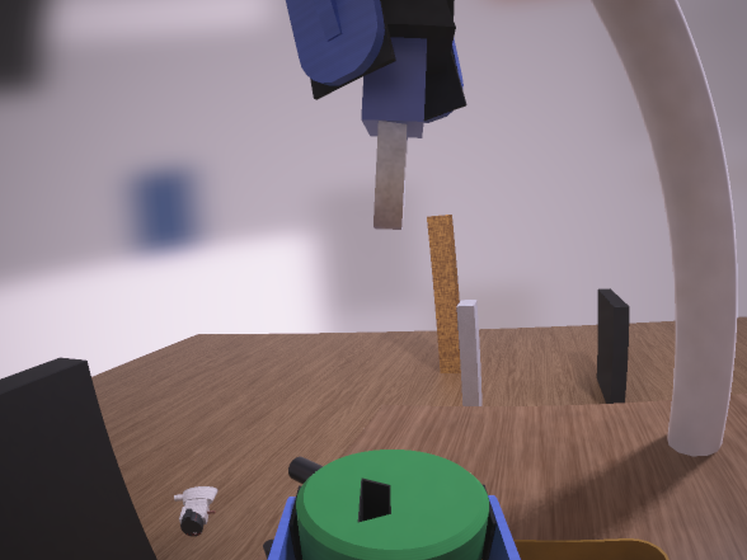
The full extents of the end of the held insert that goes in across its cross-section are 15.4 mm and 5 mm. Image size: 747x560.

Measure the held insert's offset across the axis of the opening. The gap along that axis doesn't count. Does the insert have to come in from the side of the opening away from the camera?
No
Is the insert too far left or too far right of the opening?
right
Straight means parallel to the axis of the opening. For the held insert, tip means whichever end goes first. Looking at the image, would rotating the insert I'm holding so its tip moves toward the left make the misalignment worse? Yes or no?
Yes
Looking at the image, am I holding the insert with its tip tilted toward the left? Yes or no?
Yes
